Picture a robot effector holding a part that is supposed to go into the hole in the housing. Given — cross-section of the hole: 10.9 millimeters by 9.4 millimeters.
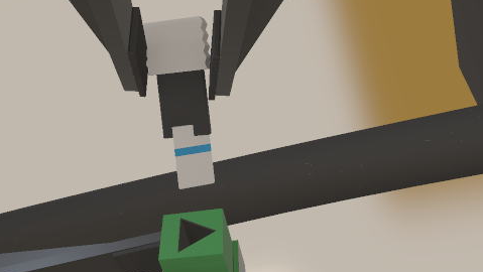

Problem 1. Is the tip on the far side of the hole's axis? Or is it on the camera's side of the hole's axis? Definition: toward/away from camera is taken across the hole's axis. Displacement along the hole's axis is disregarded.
far side

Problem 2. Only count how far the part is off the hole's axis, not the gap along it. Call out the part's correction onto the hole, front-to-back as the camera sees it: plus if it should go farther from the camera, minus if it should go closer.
-5.1 mm

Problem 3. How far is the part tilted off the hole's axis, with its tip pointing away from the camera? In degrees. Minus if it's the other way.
-31

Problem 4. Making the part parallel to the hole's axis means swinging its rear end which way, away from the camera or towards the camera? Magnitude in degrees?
towards, 31°

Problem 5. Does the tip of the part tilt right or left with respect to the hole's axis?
left

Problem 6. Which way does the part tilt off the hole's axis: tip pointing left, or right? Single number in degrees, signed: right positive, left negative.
-12

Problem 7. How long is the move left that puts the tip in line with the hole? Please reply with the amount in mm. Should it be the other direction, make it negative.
4.5

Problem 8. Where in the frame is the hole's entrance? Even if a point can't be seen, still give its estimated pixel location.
(191, 233)

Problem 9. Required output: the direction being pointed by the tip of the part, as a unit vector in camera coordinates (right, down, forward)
[0.11, 0.99, -0.02]

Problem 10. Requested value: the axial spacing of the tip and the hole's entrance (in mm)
11.6 mm

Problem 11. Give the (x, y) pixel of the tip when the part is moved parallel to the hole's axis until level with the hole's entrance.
(202, 214)

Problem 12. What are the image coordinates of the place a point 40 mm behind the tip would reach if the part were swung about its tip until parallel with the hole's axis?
(153, 59)
